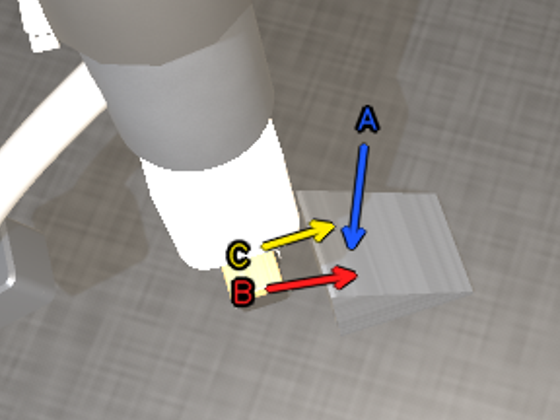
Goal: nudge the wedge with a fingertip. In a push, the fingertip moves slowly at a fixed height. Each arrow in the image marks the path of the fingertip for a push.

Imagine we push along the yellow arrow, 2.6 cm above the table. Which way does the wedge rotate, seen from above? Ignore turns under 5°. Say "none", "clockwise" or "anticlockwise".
clockwise
